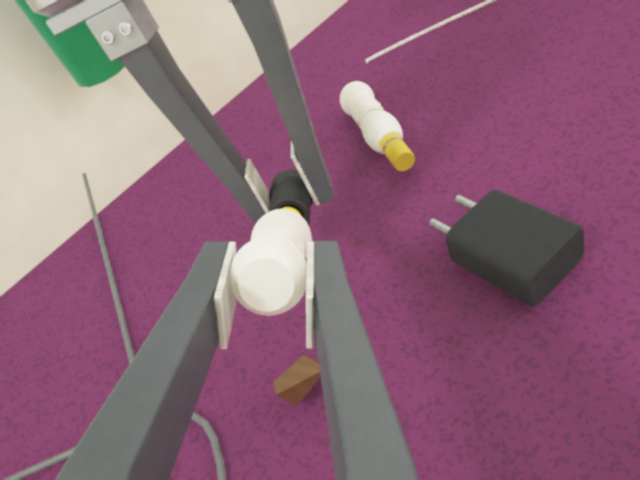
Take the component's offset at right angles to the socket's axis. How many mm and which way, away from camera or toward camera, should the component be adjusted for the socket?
3.1 mm away from the camera.
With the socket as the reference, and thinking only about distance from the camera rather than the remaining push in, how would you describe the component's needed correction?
Further from the camera
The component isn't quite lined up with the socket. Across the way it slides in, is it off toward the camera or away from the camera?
toward
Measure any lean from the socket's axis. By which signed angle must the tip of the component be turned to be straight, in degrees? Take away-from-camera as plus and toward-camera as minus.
-15°
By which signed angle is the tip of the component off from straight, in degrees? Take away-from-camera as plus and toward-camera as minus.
+15°
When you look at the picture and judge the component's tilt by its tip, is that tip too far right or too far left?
The tip is too far right.
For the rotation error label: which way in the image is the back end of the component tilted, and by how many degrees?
Left, 3°
